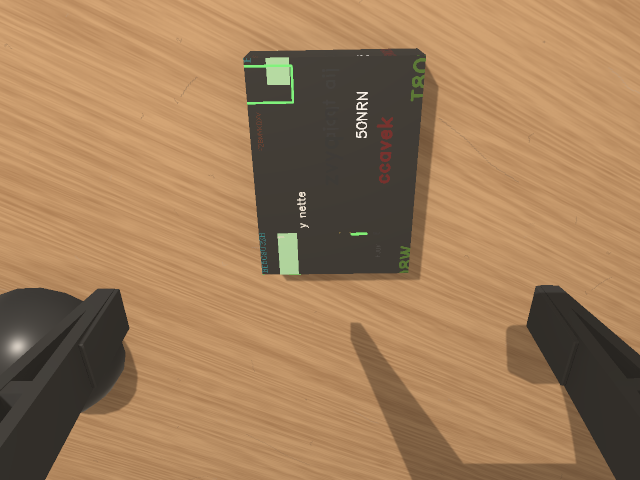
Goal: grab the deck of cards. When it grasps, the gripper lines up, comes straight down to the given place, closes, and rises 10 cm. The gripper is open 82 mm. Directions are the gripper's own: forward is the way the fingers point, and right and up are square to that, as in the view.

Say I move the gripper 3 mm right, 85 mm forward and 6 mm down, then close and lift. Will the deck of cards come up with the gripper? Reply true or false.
false
